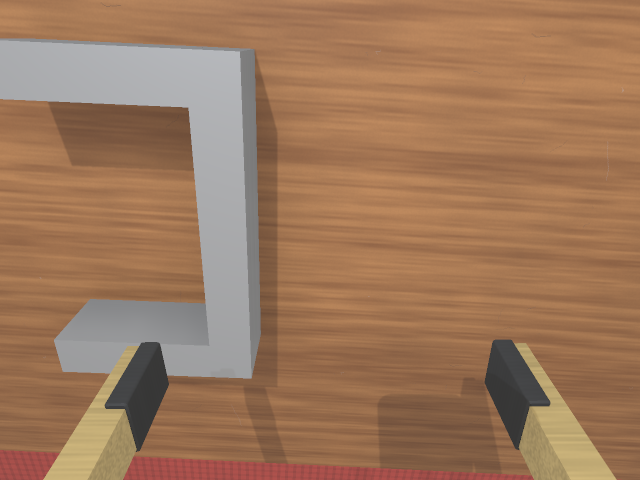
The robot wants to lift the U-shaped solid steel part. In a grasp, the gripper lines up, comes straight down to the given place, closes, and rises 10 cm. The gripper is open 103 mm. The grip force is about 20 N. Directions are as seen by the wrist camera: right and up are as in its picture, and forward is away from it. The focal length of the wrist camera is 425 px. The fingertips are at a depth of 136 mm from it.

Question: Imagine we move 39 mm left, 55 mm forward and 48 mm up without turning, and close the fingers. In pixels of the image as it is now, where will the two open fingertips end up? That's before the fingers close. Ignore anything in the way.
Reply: [124, 220] and [352, 218]

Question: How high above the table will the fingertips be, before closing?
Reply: 7 mm

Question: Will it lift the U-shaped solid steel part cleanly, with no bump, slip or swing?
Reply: Yes.
